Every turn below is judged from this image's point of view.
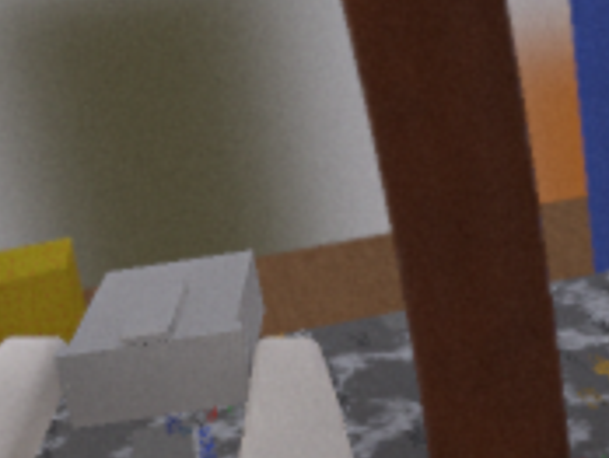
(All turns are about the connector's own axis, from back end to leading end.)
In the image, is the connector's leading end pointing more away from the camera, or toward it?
away
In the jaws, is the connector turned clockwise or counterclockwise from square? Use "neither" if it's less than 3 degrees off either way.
counterclockwise
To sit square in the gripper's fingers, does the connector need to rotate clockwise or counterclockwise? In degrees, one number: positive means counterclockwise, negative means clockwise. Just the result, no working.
-10
